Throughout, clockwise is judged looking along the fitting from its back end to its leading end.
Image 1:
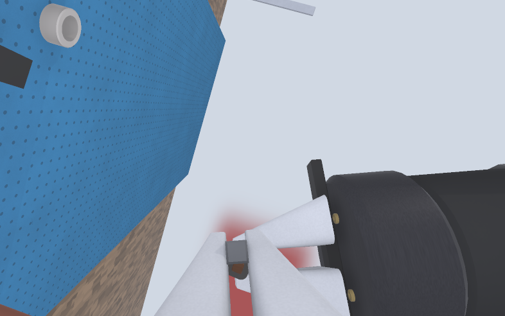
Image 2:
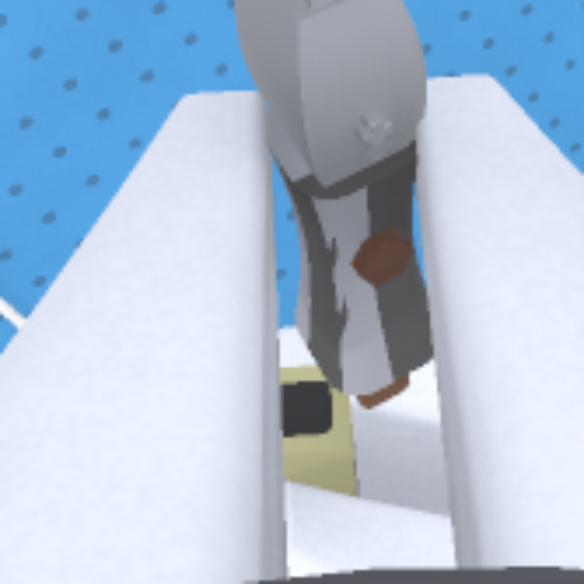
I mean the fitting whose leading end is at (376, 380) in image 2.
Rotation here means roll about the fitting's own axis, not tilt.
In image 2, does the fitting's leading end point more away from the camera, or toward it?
Away

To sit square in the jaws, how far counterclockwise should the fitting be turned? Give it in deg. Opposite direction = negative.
-25
